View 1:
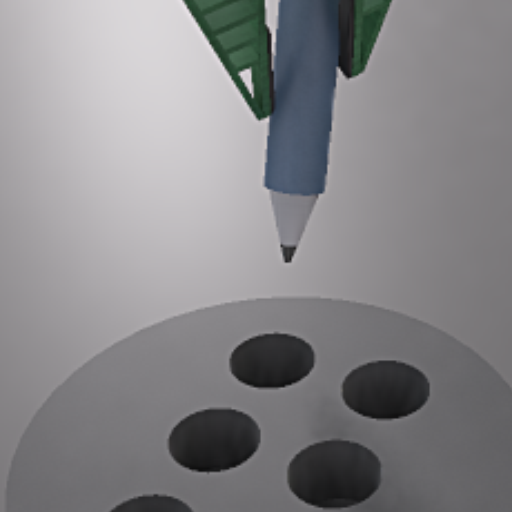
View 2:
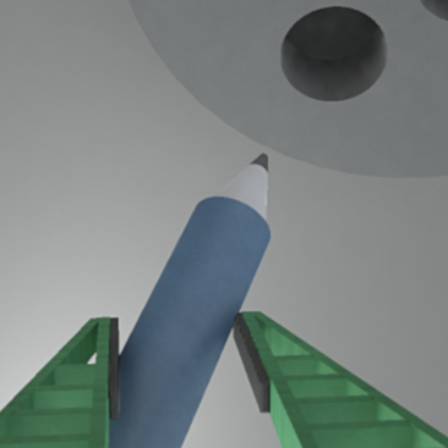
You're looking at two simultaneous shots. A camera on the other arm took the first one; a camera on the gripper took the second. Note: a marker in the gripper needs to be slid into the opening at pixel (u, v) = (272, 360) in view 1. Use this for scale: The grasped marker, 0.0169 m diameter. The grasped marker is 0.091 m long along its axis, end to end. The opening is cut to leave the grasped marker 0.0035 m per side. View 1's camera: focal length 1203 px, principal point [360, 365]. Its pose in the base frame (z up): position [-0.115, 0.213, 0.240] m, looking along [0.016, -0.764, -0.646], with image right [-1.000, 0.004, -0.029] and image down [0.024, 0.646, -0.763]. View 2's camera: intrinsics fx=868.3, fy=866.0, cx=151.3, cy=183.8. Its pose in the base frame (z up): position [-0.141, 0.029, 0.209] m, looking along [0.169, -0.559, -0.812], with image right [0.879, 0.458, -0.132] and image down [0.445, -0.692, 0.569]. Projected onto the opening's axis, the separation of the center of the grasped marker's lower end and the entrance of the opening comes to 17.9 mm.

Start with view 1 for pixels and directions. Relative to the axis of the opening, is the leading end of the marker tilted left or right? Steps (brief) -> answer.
Leading end at [287, 262]
50 mm back along its center line: [304, 81]
If it were straight, that would be at [274, 100]
The difference has a component of 33.0 px right
At about 3.85 px/mm, that's 33.0 / 3.85 = 8.6 mm
Its tail end leans asin(8.6 / 50) = 10° that way, so its leading end points left
So: left
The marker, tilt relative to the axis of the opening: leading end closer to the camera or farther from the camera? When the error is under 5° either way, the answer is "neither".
closer
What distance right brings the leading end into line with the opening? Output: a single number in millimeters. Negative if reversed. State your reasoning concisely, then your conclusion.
Leading end at [287, 262], opening at [272, 360]
Gap along the axis ≈ 17.9 mm
Pushed straight in, it lands at [291, 312]
Its miss has a component of 23.6 px right
Scale that way ≈ 3.53 px/mm
Offset = 23.6 / 3.53 = 6.7 mm
So: -6.7
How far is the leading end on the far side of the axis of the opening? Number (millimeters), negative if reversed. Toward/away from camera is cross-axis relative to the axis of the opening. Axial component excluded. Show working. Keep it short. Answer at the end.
View 1: leading end at [287, 262], opening at [272, 360]
View 2: leading end at [264, 156], opening at [333, 55]
Let g be the gap along the axis, d the offset away from view 1's camera, and s the offset to the right in view 1
s ≈ 6.7 mm
In view 1 it looks 27.0 mm out along the axis: 0.77 g + 0.64 d - 0.01 s = 27.0
In view 2 it looks -16.8 mm across the axis (right is positive): -0.54 d - 0.84 s = -16.8
Solving: g = 18.0 mm, d = 20.7 mm
So: +20.7
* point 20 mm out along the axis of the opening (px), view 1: [266, 302]
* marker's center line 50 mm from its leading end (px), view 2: [180, 335]
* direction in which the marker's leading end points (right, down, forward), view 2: [0.39, -0.70, 0.60]
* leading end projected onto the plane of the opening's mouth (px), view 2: [266, 115]
